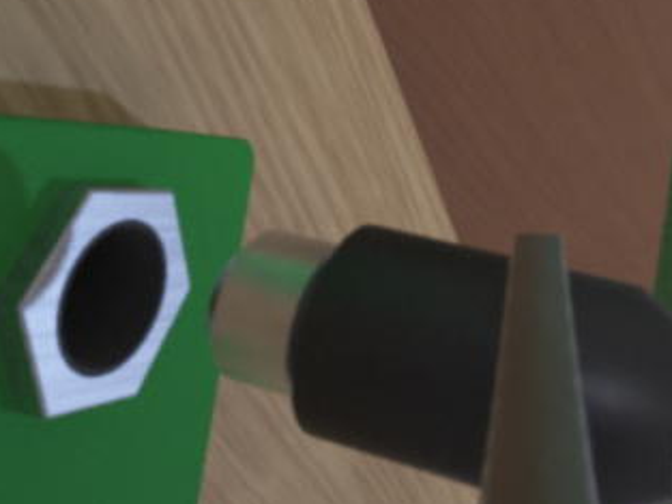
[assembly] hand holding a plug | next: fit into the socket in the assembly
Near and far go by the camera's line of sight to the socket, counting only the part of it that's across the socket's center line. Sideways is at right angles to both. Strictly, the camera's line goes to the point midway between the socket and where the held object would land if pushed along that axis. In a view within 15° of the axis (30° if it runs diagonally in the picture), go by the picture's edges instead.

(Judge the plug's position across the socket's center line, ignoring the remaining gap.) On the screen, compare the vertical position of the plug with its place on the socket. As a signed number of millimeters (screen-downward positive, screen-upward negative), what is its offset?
-2 mm

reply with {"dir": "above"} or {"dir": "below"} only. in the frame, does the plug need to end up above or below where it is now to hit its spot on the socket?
{"dir": "below"}

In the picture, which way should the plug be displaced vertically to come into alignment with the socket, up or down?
Down

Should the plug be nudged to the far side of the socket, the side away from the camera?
Yes

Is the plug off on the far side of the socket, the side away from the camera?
No

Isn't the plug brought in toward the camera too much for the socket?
Yes

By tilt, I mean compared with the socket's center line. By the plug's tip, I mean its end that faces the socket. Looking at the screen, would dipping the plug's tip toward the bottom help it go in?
Yes

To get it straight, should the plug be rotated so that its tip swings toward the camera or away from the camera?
Away from the camera

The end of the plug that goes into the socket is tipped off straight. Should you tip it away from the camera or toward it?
away

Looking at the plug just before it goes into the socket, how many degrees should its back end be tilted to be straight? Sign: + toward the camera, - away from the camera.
+3°
